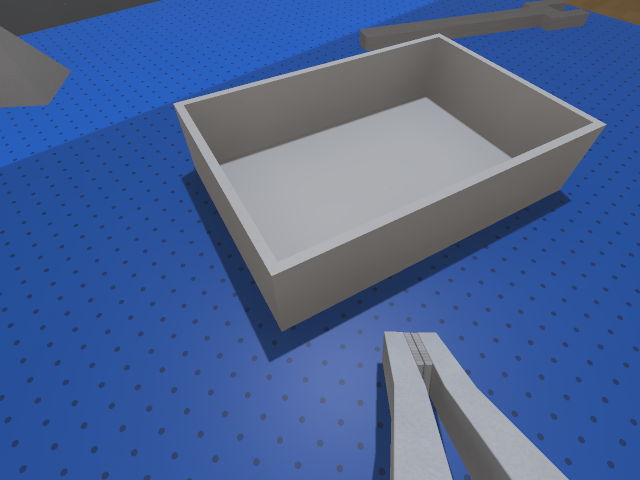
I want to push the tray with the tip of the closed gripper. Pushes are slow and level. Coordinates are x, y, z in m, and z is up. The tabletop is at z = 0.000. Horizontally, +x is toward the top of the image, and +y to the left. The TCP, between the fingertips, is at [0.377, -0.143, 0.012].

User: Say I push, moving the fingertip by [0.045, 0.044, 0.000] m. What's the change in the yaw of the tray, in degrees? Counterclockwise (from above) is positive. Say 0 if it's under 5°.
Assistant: -16

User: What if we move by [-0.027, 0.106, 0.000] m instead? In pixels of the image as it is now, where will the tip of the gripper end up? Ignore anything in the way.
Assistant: [79, 432]

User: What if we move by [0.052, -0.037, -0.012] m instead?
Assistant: [465, 250]
